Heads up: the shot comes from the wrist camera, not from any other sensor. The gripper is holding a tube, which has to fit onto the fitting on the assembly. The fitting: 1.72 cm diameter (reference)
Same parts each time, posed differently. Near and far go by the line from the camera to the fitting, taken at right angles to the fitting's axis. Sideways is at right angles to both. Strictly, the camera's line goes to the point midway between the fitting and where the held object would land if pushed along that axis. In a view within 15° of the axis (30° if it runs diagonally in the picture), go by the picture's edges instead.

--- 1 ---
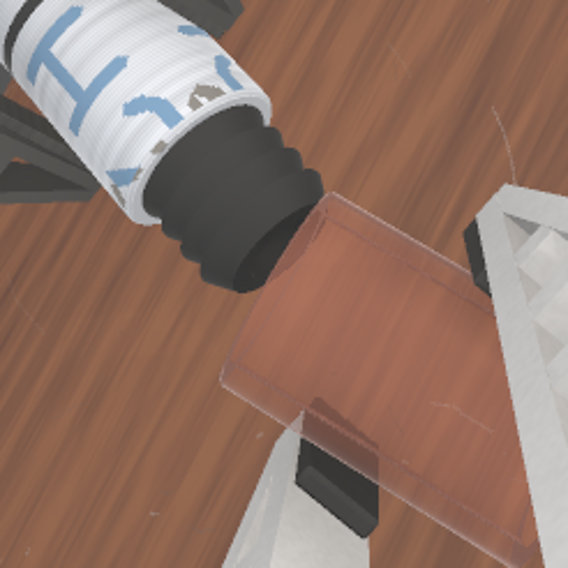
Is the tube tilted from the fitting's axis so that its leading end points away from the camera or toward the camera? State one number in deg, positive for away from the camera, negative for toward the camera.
-12
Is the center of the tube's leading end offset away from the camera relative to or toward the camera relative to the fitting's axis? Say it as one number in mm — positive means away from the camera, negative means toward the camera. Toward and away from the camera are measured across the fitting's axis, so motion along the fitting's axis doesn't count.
-6
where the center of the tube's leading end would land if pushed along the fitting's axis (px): (247, 252)

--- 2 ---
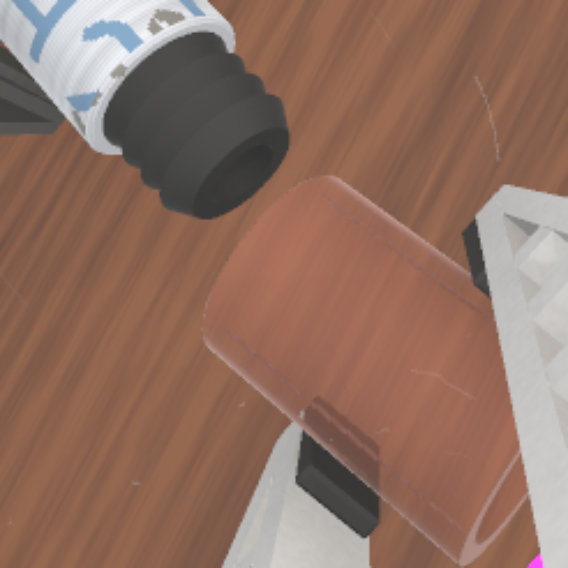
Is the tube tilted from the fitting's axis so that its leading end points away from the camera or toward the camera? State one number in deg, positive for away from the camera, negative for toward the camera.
4
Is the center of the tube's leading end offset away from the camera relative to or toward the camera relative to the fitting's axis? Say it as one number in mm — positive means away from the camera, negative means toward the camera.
2
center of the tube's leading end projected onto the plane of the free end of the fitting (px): (223, 203)

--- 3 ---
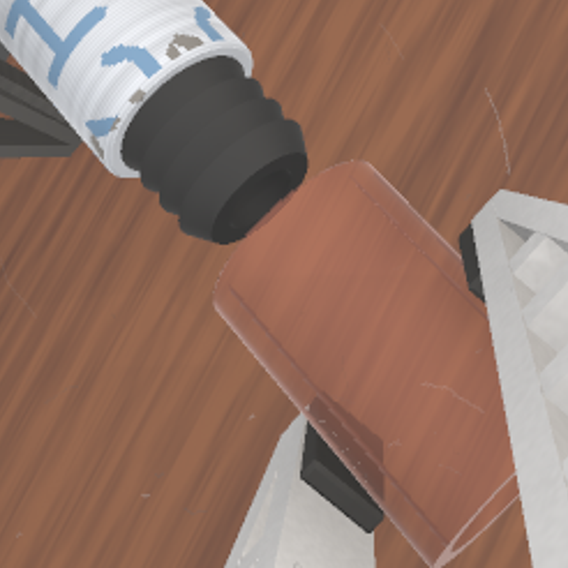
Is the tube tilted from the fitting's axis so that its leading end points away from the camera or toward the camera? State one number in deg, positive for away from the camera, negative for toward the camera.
0
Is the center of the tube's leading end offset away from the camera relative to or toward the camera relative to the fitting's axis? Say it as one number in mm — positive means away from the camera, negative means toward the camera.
0
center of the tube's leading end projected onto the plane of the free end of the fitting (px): (261, 199)

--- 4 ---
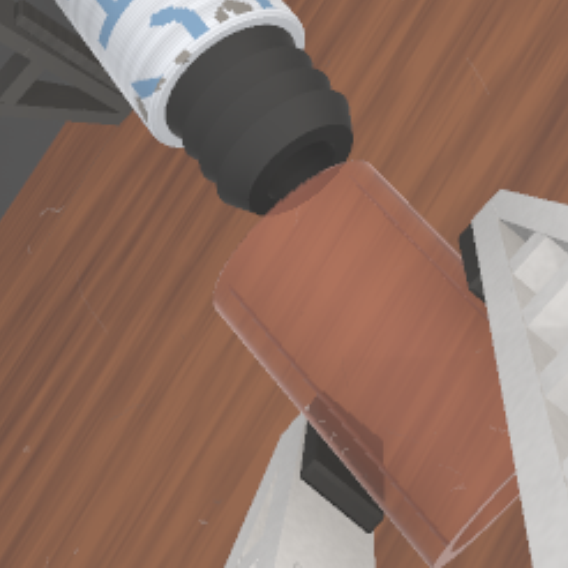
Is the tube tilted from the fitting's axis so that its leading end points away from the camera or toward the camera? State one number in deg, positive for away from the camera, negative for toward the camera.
-5
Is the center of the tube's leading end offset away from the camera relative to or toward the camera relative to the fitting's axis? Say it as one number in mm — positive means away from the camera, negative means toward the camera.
3
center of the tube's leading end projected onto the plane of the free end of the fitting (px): (275, 210)

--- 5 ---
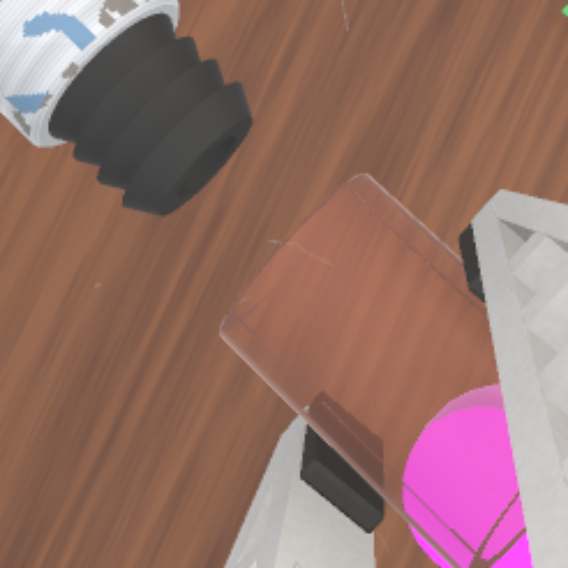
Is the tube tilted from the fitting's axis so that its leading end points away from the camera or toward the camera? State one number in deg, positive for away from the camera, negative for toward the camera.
2
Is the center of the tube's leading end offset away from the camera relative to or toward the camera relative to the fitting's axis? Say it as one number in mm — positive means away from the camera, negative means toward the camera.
5
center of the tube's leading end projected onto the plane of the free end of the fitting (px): (211, 174)

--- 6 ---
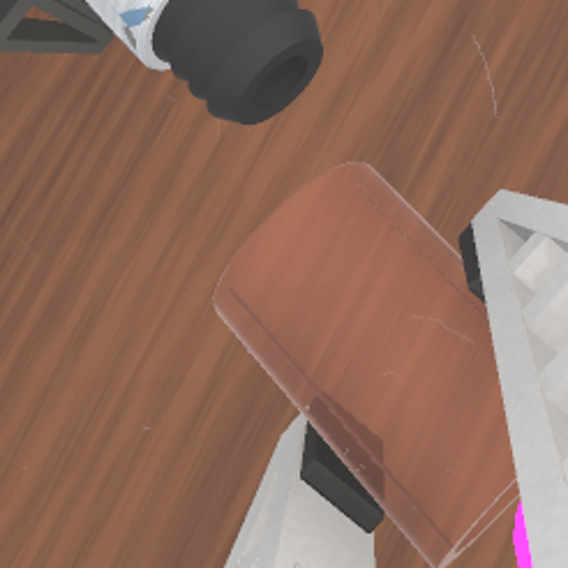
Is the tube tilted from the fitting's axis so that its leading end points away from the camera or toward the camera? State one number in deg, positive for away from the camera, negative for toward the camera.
0
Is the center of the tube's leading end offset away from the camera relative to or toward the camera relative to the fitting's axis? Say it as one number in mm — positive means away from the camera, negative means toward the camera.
-7
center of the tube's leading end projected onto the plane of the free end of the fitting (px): (194, 128)

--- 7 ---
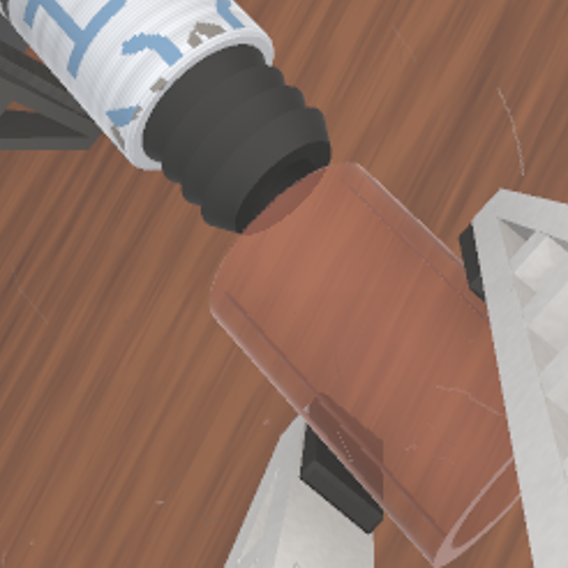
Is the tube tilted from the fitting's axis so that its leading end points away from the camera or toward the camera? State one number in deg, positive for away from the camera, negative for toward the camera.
2
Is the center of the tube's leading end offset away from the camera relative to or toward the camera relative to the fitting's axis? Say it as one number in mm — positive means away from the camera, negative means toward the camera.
2
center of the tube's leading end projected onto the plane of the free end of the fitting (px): (267, 216)

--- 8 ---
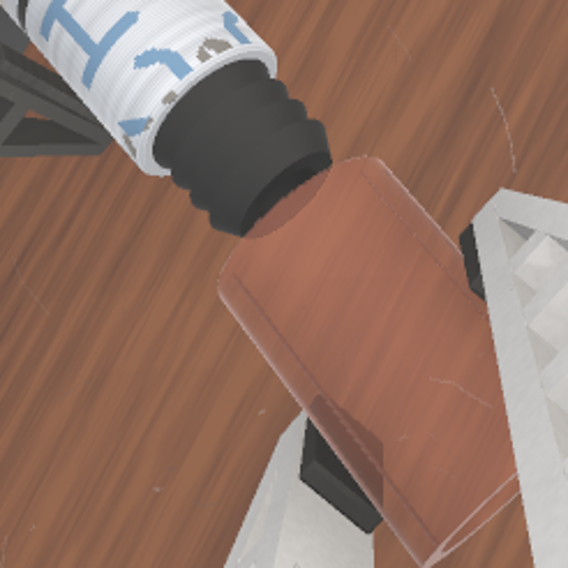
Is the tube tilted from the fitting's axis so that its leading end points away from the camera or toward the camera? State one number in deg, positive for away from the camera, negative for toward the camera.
-1
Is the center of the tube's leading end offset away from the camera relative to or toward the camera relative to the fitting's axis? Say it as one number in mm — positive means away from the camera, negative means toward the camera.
-6
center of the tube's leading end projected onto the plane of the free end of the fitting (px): (265, 188)
